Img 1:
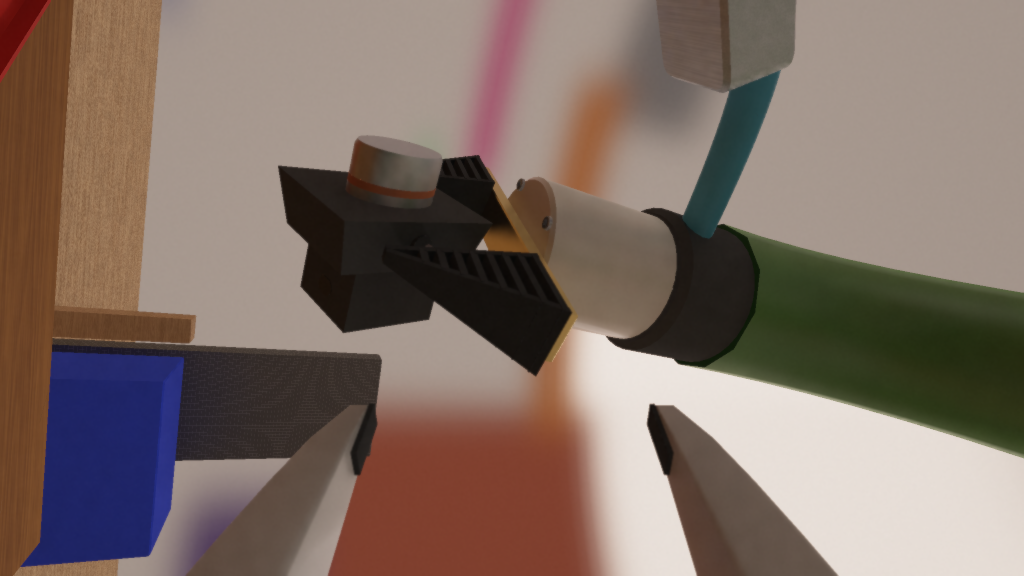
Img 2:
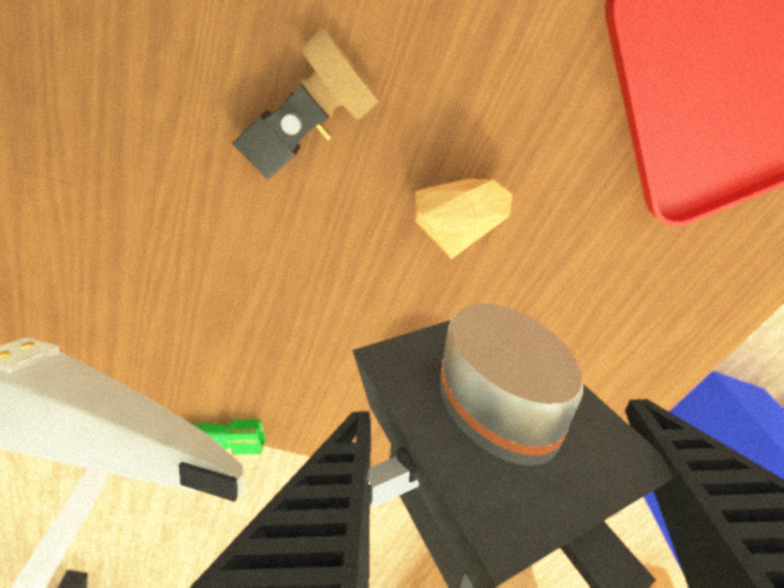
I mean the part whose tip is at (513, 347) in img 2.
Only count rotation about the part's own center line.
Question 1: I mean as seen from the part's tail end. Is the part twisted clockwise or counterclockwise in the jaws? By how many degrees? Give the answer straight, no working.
27° clockwise
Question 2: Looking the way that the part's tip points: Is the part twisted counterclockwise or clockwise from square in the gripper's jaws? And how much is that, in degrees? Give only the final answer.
27° clockwise
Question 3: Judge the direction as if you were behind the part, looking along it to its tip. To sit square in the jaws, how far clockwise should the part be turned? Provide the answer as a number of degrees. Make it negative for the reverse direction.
-27
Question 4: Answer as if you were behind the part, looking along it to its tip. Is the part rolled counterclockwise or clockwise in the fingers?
clockwise
